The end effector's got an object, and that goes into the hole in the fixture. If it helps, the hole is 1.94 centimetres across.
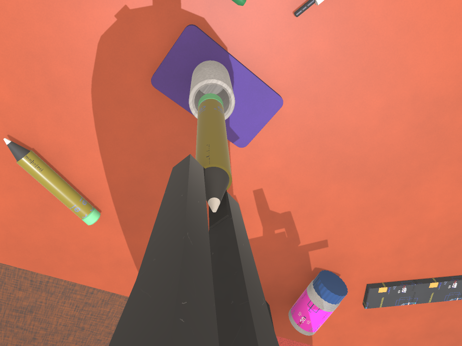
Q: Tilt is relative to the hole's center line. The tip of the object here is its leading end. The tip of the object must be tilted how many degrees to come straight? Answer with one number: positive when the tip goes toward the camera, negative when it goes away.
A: -2.7°

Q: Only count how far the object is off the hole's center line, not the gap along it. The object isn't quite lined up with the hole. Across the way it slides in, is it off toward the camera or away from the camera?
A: toward

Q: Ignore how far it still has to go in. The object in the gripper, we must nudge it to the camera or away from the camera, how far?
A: Away from the camera, 1.1 mm.

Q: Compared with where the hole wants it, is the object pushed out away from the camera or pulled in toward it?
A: Pulled in
